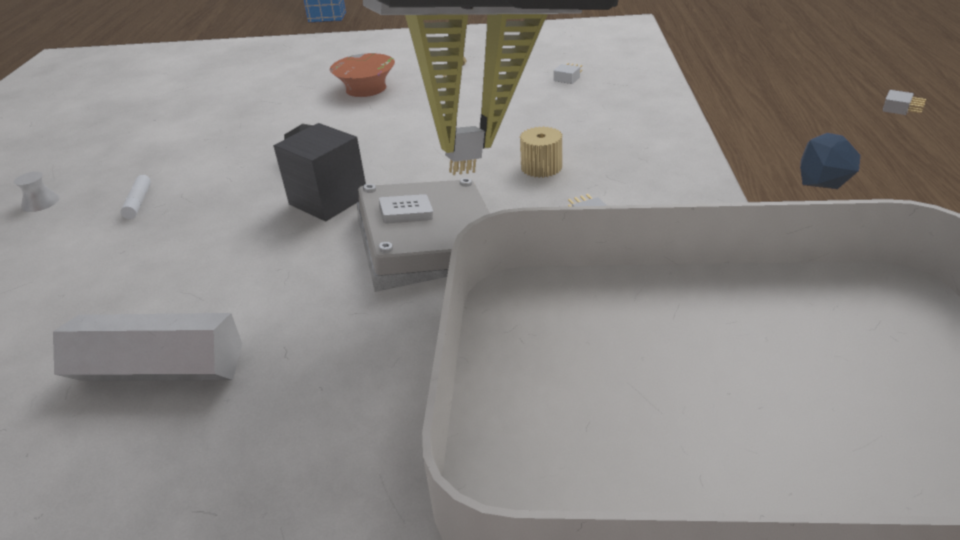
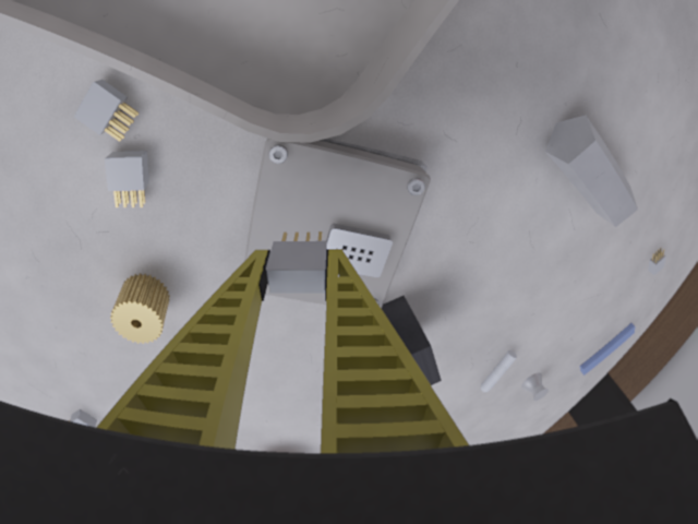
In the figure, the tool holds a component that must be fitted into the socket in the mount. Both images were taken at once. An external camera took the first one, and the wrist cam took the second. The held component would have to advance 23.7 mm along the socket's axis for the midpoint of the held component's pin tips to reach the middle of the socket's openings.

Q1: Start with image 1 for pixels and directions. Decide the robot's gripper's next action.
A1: Tilt the component's rear end 6° nearer to the camera, pivoting on its tip. Turn it 15° clockwise, as seen from its rear end. Move the component 26.4 mm to the left and 9.1 mm further from the camera. Then push it straight in.
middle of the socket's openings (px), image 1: (405, 204)
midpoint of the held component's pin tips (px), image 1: (462, 172)
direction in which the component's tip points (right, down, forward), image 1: [-0.09, 0.87, 0.48]
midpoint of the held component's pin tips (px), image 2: (303, 238)
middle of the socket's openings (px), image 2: (356, 254)
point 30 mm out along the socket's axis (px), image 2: (367, 301)
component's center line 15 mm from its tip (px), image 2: (298, 268)
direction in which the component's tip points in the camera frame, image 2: [-0.02, -0.59, 0.81]
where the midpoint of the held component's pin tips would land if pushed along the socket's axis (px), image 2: (304, 207)
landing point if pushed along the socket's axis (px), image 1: (459, 216)
